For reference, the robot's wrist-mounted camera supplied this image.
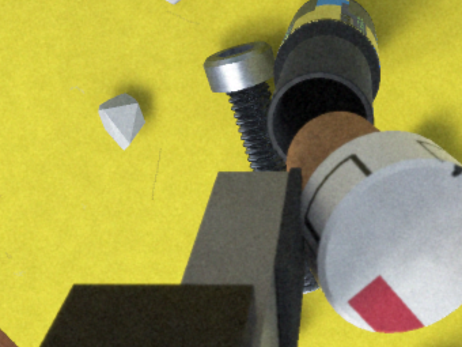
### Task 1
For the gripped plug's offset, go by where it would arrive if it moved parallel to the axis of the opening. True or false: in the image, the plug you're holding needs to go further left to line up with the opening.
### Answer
True
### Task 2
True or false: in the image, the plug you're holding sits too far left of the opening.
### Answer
False
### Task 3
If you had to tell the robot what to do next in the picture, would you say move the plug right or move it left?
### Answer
I'd say move it left.
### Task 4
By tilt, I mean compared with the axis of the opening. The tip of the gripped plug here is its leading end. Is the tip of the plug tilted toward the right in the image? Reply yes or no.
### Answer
no
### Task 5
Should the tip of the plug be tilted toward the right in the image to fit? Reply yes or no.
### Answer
yes
